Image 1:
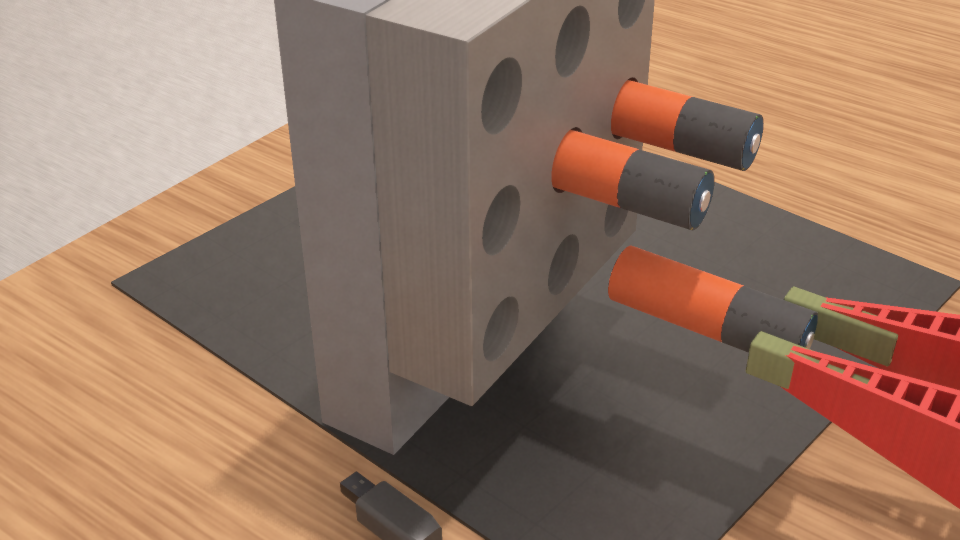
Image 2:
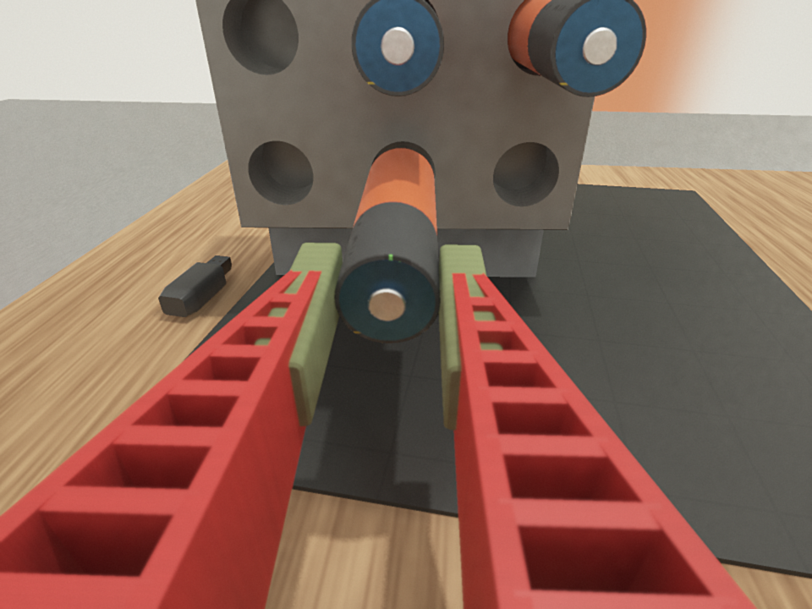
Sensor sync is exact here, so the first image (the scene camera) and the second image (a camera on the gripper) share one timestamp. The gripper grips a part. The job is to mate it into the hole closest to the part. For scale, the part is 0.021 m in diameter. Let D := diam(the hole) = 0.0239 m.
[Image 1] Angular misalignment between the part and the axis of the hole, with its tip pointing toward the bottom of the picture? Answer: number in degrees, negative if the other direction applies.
-2
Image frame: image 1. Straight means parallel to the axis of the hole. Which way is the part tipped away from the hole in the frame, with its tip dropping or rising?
rising
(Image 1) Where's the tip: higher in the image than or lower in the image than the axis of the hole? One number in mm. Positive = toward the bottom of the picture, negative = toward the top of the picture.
-4.1
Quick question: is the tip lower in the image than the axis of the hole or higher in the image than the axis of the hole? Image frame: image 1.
higher
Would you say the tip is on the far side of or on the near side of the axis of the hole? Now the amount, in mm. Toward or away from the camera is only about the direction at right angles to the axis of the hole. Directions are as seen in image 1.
3.2 mm to the near side
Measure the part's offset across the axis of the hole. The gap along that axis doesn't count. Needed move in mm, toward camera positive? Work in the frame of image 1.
-3.2 mm
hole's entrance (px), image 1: (563, 264)
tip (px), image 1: (621, 272)
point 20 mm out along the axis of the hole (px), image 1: (611, 281)
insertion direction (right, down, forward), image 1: [-0.85, -0.30, 0.44]
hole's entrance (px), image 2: (402, 174)
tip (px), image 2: (401, 181)
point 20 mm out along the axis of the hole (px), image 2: (401, 193)
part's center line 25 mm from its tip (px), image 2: (397, 212)
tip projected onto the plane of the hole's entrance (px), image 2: (402, 160)
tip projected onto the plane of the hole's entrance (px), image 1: (564, 253)
